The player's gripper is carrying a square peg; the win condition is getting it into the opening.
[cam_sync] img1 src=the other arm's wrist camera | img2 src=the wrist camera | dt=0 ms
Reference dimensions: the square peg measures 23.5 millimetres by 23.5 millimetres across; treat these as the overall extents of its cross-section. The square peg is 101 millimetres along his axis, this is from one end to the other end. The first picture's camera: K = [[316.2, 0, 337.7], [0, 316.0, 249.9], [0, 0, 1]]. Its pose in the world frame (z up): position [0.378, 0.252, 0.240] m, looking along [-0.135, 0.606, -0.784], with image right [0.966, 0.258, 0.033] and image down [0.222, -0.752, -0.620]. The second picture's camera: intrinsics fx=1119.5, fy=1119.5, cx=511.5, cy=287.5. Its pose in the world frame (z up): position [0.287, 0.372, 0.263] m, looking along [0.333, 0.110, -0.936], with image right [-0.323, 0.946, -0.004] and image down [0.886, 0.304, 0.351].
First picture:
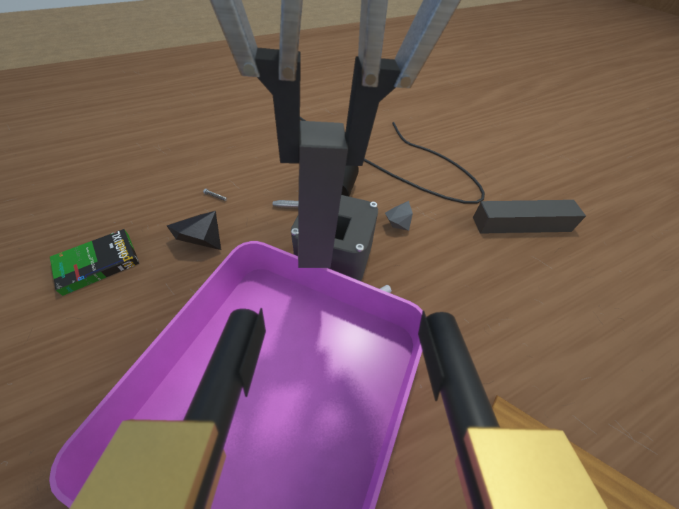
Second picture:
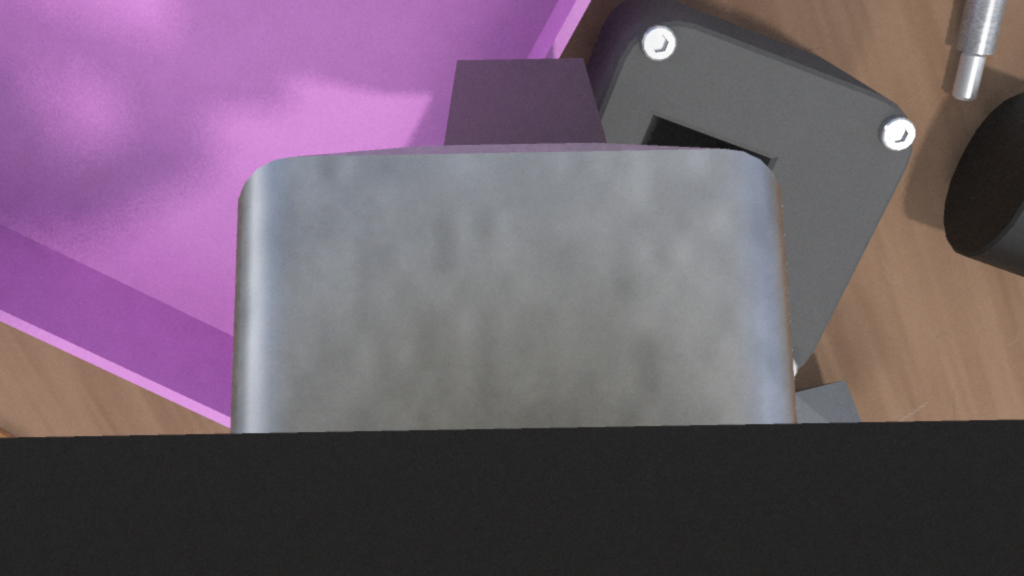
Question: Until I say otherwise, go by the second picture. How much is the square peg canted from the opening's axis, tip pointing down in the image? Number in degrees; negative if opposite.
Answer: -4.2
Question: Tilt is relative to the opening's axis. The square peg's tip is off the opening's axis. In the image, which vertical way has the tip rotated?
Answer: Up
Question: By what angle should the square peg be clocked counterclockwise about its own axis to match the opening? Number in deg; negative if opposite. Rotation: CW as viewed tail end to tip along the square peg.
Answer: -21.1
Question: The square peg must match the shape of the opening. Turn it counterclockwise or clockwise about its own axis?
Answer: clockwise
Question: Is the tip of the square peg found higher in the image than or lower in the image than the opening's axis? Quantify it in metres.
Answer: higher, 0.016 m
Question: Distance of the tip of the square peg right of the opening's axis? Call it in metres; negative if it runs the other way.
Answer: -0.033
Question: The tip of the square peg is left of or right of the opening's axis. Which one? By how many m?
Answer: left, 0.033 m
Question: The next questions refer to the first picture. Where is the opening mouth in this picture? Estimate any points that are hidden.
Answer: [332, 224]
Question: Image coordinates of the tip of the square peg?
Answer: [313, 255]
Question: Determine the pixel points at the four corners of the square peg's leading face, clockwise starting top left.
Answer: [298, 244], [327, 244], [329, 267], [298, 267]
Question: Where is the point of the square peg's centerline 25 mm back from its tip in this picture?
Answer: [315, 233]
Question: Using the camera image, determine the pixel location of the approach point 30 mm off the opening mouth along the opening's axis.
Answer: [333, 197]
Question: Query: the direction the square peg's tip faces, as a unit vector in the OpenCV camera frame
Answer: [-0.11, 0.63, 0.77]
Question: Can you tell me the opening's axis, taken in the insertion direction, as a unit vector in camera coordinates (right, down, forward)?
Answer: [-0.03, 0.62, 0.78]
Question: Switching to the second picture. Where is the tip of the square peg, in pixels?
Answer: [520, 119]
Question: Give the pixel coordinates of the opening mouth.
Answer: [687, 196]
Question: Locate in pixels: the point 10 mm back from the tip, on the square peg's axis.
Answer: [521, 134]
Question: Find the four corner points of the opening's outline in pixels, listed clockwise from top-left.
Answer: [653, 115], [772, 159], [720, 272], [605, 232]
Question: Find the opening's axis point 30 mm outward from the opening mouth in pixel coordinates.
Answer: [712, 243]
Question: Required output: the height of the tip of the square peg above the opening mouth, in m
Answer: 0.002 m
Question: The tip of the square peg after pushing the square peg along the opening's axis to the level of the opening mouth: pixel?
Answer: [520, 116]
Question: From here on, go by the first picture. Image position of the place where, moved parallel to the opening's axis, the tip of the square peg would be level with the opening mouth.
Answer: [313, 257]
